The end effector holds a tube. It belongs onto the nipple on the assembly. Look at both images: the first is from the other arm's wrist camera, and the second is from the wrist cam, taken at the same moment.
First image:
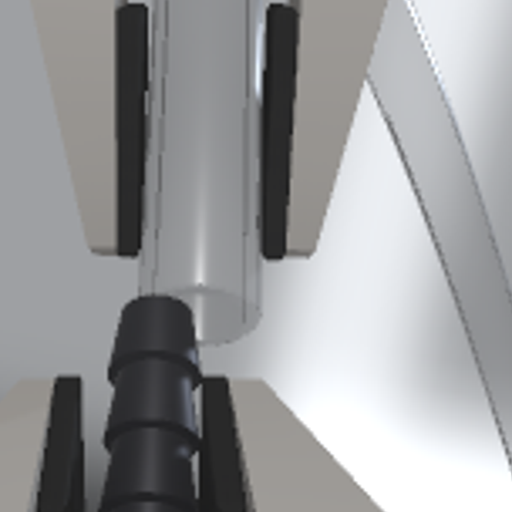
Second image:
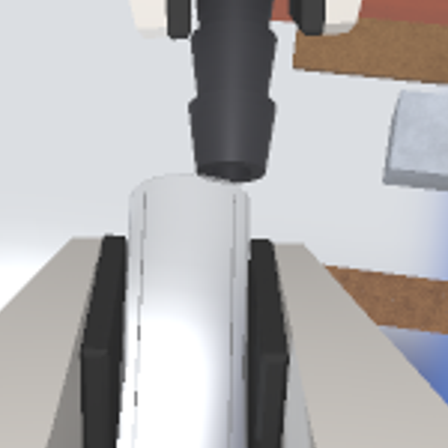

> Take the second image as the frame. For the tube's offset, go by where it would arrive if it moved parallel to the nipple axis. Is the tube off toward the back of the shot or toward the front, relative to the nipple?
Toward the back
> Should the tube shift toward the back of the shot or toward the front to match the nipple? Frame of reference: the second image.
Toward the front
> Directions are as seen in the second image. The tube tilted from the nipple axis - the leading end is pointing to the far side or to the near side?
Far side
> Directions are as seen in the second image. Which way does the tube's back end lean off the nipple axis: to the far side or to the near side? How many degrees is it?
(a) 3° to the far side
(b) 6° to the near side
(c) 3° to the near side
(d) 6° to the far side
b
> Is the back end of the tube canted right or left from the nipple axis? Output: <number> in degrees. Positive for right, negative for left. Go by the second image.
0
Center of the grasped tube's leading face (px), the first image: (198, 318)
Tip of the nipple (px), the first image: (157, 316)
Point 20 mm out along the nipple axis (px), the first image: (163, 162)
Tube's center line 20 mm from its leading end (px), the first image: (203, 155)
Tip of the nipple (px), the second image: (230, 172)
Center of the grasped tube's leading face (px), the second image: (189, 197)
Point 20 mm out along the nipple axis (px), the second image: (226, 365)
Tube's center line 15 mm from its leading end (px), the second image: (185, 335)
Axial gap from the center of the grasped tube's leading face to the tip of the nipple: 1.9 mm
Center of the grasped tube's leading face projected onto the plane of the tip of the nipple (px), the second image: (190, 180)
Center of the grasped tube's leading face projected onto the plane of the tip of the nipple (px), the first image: (198, 333)
